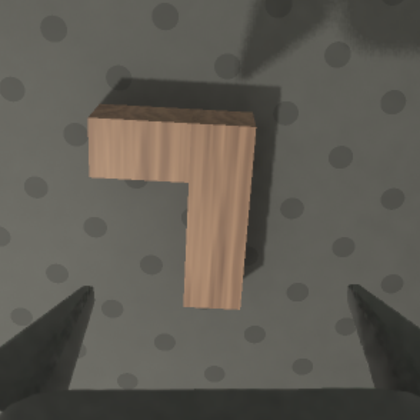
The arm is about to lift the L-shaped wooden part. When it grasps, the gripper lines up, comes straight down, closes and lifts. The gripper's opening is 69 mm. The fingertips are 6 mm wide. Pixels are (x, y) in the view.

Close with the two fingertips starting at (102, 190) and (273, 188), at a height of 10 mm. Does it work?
Yes.
